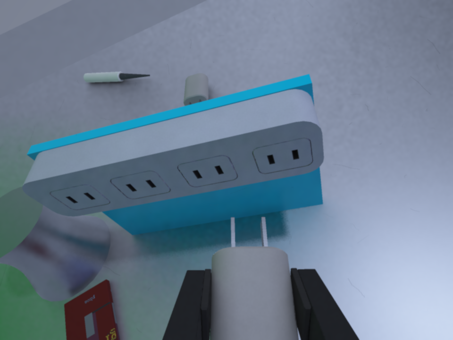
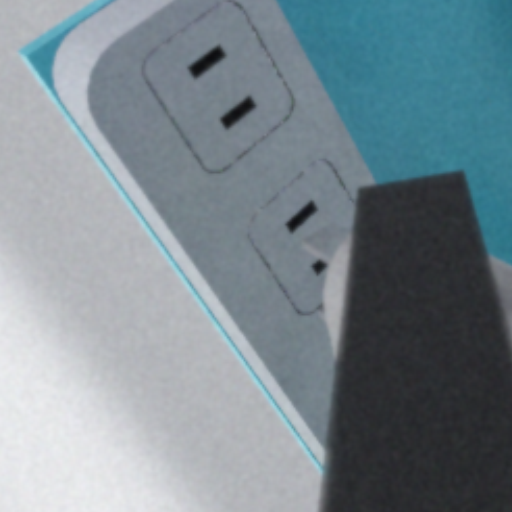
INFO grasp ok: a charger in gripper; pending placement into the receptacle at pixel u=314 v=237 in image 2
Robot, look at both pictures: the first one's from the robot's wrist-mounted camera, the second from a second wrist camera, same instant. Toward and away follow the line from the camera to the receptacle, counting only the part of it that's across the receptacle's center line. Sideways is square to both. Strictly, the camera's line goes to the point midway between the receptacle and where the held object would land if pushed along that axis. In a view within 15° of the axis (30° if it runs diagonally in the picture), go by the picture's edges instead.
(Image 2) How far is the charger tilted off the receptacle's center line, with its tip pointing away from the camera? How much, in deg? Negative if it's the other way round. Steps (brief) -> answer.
If it were straight, the charger would be seen about 40° from end-on
It's seen about 41° from end-on
Its back end leans 41 - 40 = 1° away from the camera, so its tip points towards the camera
Final answer: -1
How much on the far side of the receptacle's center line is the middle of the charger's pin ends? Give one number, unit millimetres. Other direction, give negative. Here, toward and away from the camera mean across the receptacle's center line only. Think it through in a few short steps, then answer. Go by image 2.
Image 2: tip at (325, 268), receptacle at (314, 237)
Image 1: tip at (247, 220), receptacle at (208, 172)
Let g be the gap along the axis, d the offset away from image 2's camera, and s the offset downward in image 2
s ≈ 3.5 mm
In image 2 it looks 4.0 mm out along the axis: 0.61 g + 0.79 d - 0.01 s = 4.0
In image 1 it looks 17.0 mm across the axis (right is positive): -0.76 d - 0.65 s = 17.0
Solving: g = 39.5 mm, d = -25.4 mm
Final answer: -25.4
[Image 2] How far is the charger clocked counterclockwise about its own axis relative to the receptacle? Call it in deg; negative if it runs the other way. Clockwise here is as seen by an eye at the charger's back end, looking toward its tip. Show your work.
Across its tip, its midline runs from (309, 278) to (340, 259)
Matched to the receptacle, that would run from (310, 282) to (339, 254)
So it's rolled about 16° clockwise
Final answer: -16
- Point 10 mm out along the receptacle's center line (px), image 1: (208, 187)
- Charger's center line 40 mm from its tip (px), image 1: (253, 326)
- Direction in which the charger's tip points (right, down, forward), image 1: [-0.01, -0.80, 0.60]
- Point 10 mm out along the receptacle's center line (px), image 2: (340, 253)
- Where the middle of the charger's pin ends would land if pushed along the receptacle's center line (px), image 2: (221, 198)
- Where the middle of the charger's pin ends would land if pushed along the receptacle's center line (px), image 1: (242, 150)
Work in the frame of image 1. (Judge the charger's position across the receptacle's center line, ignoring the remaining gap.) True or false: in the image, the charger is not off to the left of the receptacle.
True
